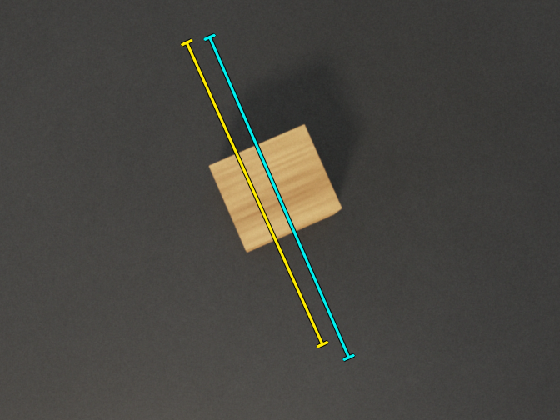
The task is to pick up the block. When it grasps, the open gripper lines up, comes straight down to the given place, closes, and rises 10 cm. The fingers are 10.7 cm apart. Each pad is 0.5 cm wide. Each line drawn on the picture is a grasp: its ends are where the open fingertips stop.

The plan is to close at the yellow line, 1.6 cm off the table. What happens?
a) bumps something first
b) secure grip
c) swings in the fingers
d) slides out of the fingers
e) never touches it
b
